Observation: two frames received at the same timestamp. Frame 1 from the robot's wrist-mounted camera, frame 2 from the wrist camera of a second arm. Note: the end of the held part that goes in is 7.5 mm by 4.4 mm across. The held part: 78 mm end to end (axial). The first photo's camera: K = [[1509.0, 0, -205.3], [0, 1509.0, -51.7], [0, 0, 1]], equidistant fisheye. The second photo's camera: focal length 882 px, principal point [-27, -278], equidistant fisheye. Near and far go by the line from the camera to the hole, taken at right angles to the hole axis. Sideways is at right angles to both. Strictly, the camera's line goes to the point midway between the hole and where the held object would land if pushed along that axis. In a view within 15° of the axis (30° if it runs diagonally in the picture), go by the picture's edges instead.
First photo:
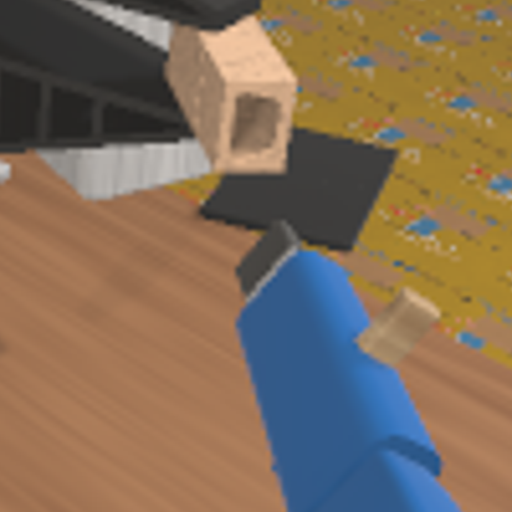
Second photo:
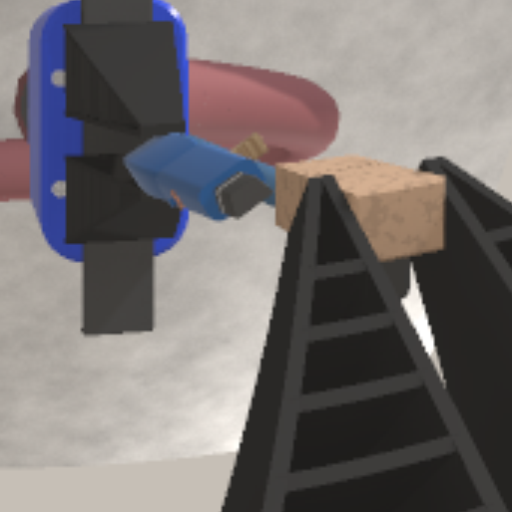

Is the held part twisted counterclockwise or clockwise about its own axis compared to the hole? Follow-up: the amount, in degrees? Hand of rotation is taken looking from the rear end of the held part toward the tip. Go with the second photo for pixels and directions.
31 deg clockwise
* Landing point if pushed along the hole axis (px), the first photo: [218, 148]
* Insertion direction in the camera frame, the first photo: [0.00, -0.36, 0.93]
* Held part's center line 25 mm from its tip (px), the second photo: [206, 180]
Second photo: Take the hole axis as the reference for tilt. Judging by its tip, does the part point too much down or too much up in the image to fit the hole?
up
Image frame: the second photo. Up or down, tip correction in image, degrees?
Down 3°
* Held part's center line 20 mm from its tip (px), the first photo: [319, 373]
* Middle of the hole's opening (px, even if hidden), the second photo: [315, 189]
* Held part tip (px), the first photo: [271, 252]
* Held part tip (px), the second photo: [249, 196]
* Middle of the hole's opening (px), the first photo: [255, 127]
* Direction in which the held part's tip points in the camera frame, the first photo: [0.04, -0.38, 0.92]
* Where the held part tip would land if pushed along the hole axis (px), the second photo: [297, 221]
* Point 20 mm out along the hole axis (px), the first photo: [307, 218]
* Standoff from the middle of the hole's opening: 22.0 mm
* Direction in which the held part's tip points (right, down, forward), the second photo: [0.02, -0.38, -0.92]
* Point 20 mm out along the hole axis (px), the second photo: [268, 170]
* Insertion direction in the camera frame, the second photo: [0.00, -0.34, -0.94]
